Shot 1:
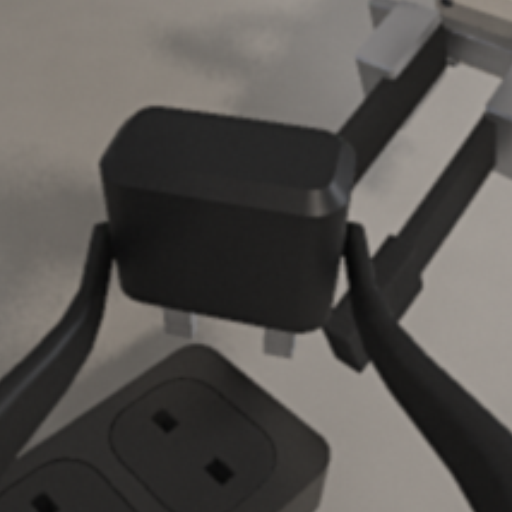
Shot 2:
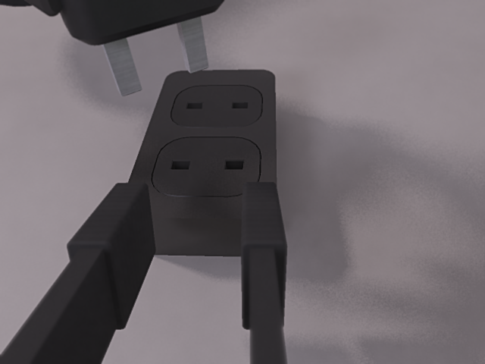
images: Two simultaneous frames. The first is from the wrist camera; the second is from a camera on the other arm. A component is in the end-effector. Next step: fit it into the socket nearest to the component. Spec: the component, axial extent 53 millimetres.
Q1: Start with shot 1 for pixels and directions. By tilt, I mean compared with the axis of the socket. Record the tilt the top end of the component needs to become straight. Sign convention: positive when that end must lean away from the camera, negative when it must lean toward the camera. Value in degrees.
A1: 3°

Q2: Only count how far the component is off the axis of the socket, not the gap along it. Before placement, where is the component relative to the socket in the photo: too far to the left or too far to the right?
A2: It's too far to the right.

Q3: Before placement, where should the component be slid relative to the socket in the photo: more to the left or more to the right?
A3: It should be slid more to the left.

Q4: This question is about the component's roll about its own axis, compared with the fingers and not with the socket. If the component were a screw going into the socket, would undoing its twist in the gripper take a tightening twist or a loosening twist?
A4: It would take a loosening twist of 14 degrees.

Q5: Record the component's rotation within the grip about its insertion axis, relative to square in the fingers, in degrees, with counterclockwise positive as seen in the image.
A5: -14°

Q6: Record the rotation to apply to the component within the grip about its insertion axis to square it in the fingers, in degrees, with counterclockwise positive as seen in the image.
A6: +14°

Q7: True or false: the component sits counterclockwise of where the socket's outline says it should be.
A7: True.

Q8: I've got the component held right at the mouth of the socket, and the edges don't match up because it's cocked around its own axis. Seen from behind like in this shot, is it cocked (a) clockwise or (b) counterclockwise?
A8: b
